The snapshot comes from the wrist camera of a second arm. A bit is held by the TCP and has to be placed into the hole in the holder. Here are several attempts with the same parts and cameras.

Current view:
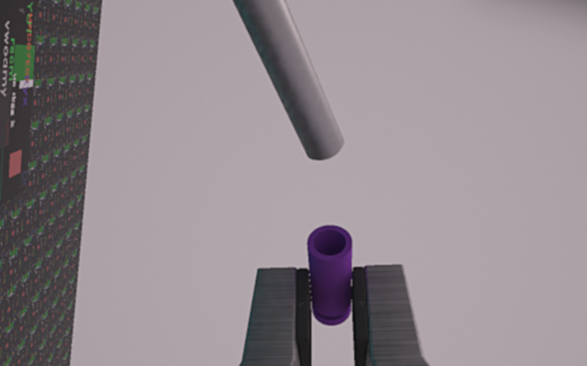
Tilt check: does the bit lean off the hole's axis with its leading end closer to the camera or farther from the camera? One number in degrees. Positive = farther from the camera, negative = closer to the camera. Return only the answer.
-8
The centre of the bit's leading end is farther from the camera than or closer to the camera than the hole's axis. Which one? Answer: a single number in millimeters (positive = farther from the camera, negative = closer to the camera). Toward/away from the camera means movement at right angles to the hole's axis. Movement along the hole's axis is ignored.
-3.5
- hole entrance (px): [329, 242]

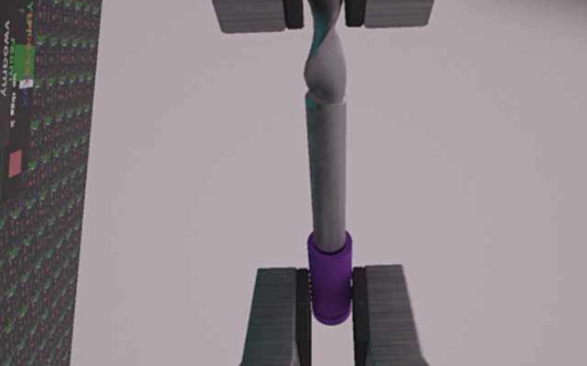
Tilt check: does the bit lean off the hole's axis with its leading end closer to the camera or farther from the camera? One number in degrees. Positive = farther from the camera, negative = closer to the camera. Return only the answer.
0
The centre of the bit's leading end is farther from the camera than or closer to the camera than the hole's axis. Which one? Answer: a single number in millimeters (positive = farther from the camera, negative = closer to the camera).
0.0
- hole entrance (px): [329, 242]

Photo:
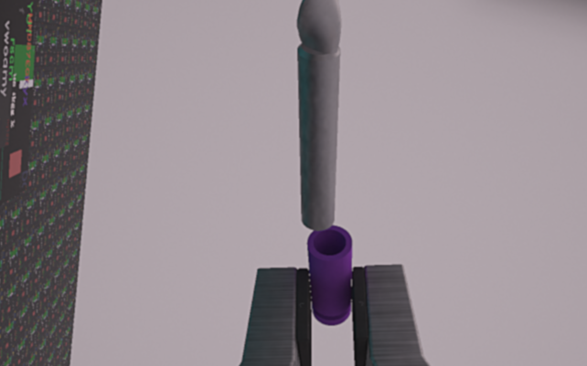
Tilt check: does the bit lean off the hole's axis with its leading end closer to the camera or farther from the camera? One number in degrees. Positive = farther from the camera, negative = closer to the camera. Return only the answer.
-5
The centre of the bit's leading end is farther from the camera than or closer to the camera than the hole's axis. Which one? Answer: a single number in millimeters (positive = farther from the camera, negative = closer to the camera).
-0.1
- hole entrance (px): [329, 242]

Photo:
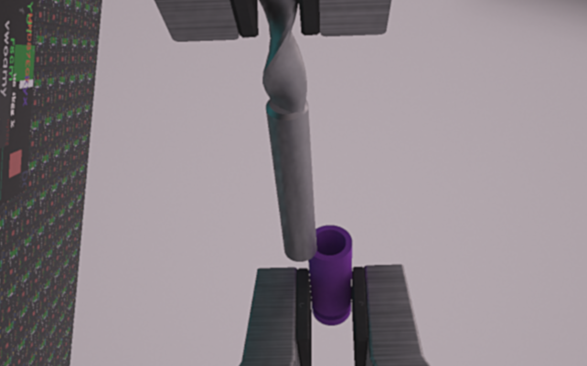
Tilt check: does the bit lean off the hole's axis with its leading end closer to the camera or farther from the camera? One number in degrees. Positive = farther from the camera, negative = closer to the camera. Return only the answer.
0
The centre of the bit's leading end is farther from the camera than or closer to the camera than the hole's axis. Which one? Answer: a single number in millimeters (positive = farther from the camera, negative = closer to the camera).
-2.6
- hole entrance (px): [329, 242]
